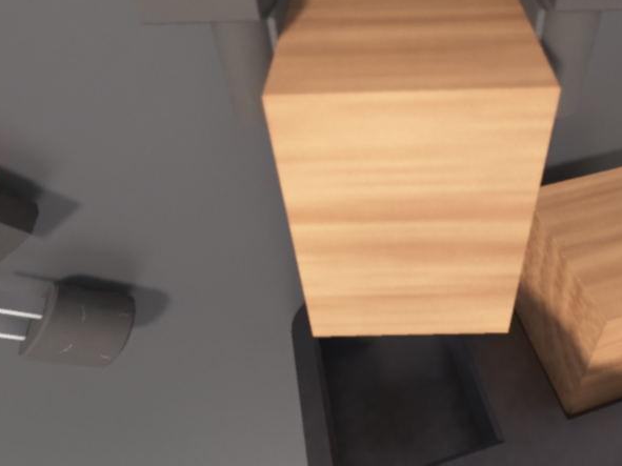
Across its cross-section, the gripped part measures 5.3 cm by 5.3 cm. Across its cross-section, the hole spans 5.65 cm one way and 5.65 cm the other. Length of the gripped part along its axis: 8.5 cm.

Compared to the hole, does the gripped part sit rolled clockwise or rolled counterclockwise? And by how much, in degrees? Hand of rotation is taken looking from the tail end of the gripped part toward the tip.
Clockwise, 15°
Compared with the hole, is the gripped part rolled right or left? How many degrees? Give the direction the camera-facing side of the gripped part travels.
Left, 15°
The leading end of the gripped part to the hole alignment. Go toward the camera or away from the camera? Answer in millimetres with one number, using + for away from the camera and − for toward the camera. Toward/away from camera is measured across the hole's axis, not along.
-6
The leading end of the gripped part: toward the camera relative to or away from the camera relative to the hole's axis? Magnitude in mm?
Away, 6 mm
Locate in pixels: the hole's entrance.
[399, 377]
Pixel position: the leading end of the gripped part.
[405, 249]
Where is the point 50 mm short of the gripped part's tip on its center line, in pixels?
[405, 133]
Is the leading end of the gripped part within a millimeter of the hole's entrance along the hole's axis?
No
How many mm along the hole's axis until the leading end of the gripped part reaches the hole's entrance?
74 mm
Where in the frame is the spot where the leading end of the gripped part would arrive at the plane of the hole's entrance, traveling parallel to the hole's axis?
[406, 360]
